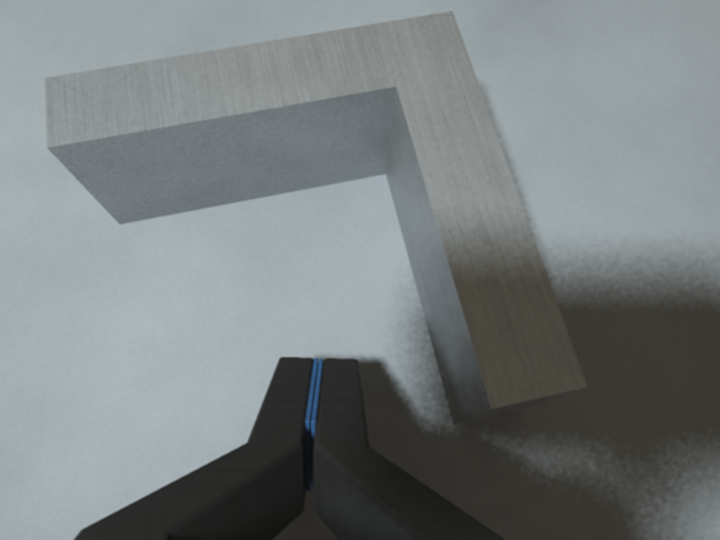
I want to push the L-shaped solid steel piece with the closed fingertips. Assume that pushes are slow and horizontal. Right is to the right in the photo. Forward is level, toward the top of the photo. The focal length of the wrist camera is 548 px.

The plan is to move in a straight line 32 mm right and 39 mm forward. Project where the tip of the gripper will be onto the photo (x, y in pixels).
[461, 219]

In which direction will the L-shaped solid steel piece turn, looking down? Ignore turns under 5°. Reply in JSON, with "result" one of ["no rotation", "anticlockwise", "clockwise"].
{"result": "anticlockwise"}
